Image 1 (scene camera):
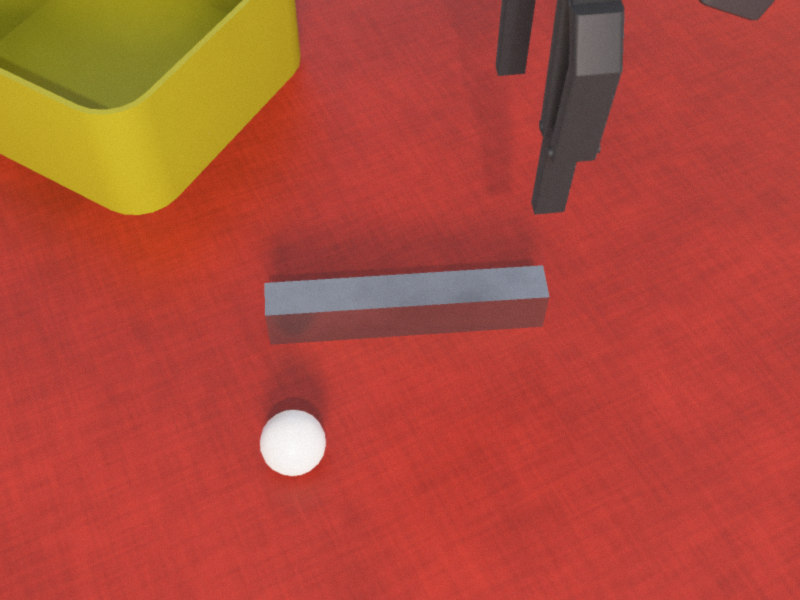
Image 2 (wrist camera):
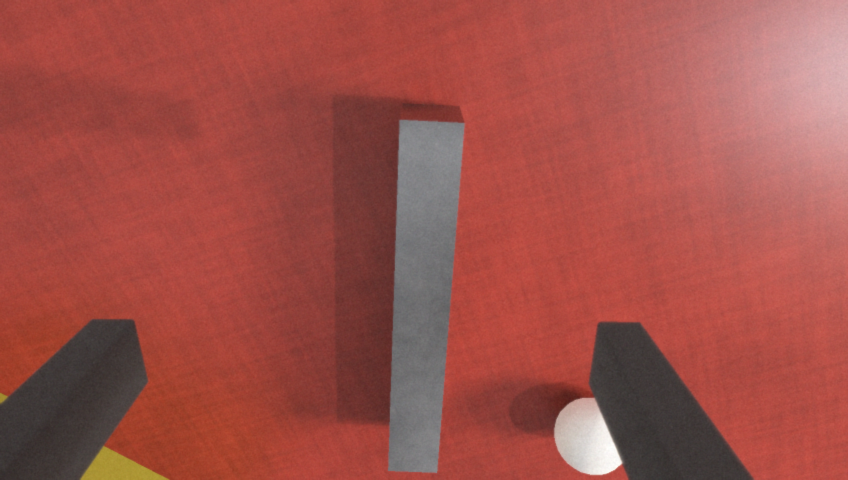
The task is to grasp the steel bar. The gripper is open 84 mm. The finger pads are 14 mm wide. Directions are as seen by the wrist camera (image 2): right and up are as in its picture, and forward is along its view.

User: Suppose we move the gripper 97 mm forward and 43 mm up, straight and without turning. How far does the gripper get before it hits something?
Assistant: All the way

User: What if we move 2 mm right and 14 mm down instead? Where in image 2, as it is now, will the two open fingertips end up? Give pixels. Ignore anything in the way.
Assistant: [154, 424] and [605, 427]

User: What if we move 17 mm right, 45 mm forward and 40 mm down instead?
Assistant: [288, 469] and [606, 470]
